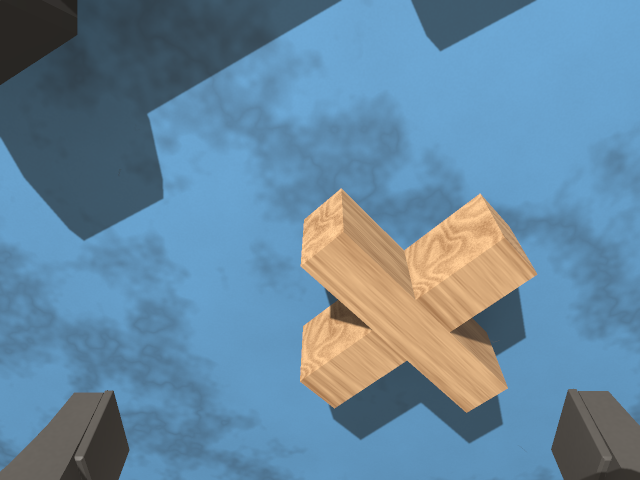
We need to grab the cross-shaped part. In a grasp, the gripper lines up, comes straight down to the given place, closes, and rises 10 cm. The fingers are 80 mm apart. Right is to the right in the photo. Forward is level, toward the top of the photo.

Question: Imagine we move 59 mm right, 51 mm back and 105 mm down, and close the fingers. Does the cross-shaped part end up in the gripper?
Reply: No.

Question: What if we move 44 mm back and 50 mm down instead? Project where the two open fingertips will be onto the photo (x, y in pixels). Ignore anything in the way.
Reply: [200, 394] and [466, 393]
